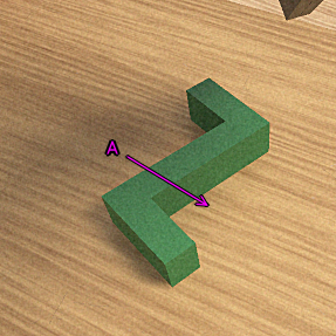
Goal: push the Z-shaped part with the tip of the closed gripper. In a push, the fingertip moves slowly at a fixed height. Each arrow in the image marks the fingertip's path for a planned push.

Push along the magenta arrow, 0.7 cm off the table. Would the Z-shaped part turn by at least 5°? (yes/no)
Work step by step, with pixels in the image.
The push goes from (127, 156) to (206, 204).
In the image, it goes mostly right.
The center of mass is at (192, 171).
The push's line passes below the center of mass.
Pushing right, below the center of mass, turns it counterclockwise.
Answer: yes
